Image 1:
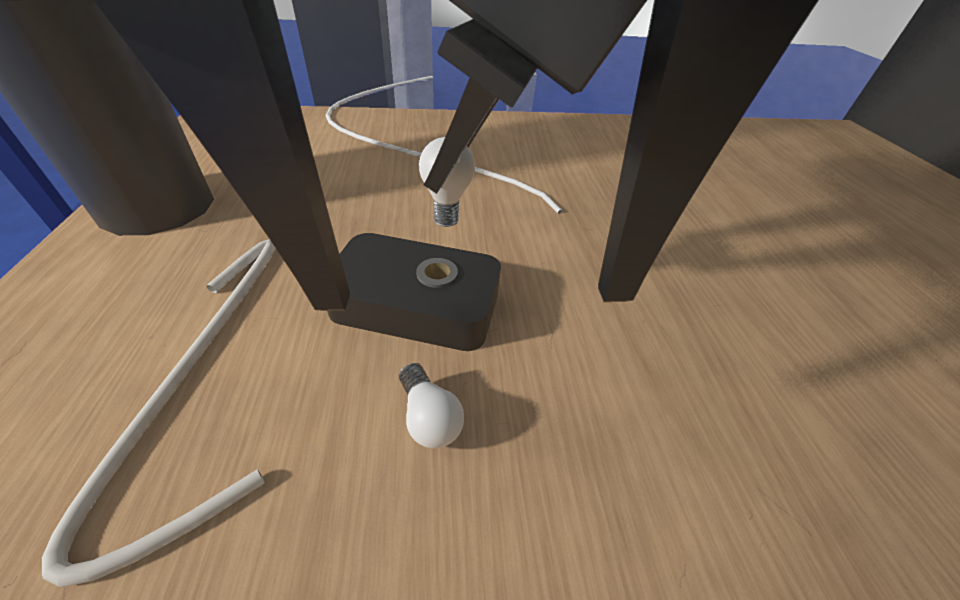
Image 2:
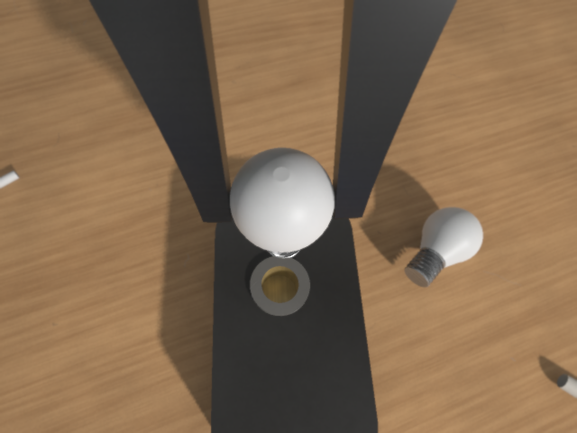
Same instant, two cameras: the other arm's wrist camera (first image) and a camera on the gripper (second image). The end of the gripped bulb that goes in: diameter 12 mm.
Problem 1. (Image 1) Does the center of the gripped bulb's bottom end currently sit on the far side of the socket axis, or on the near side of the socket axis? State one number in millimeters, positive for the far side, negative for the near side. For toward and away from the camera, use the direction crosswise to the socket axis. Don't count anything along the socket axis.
-1.1
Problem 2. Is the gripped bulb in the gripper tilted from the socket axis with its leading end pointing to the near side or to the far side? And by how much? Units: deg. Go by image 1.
4° to the near side
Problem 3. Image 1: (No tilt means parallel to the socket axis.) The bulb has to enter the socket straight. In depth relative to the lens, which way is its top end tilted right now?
Away from the lens
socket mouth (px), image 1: (437, 270)
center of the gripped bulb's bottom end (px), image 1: (446, 220)
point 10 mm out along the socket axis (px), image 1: (436, 256)
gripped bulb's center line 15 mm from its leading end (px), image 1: (446, 191)
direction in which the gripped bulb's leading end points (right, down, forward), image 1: [-0.07, 0.75, 0.66]
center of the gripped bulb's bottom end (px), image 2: (283, 240)
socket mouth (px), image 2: (280, 284)
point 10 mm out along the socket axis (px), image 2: (281, 276)
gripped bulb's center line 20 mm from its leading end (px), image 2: (282, 211)
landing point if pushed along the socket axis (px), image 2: (278, 271)
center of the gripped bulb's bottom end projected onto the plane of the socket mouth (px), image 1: (446, 272)
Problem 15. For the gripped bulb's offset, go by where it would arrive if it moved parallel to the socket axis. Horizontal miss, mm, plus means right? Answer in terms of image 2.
-1.4 mm
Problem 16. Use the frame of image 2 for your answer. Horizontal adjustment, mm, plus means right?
1.4 mm
